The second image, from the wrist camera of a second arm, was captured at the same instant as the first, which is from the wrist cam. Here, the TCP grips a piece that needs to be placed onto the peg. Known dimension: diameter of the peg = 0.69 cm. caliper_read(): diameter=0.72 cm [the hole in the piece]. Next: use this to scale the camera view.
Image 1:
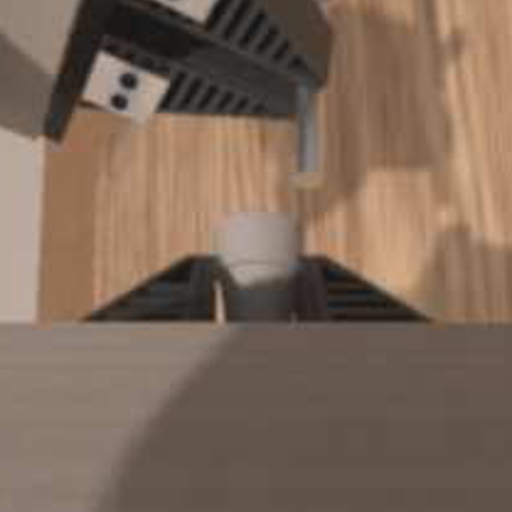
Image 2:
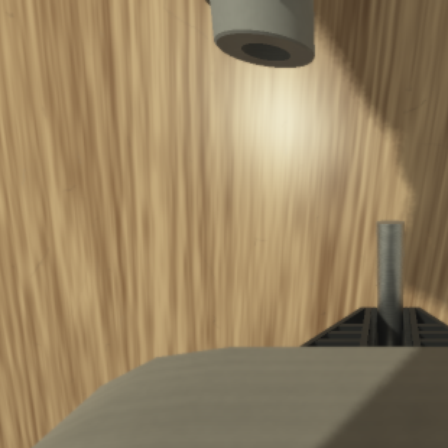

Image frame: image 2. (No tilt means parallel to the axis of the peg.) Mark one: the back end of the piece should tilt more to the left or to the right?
left
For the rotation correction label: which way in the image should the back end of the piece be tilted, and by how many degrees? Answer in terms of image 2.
Left, 3°
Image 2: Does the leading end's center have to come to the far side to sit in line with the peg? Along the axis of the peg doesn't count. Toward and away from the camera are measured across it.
Yes
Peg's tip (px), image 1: [308, 180]
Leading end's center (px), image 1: [259, 229]
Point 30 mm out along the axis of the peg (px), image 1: [305, 305]
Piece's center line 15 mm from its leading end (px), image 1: [259, 316]
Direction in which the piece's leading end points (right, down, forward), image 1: [0.00, -0.95, 0.30]
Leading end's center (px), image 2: [266, 52]
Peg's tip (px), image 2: [390, 222]
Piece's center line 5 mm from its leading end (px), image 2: [263, 11]
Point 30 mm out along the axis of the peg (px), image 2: [390, 66]
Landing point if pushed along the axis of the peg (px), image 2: [288, 237]
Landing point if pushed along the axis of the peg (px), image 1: [266, 96]
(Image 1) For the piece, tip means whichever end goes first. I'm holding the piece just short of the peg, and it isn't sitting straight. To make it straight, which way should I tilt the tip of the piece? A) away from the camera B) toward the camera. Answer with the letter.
A
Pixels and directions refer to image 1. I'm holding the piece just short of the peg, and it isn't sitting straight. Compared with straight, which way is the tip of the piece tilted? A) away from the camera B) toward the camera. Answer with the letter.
B
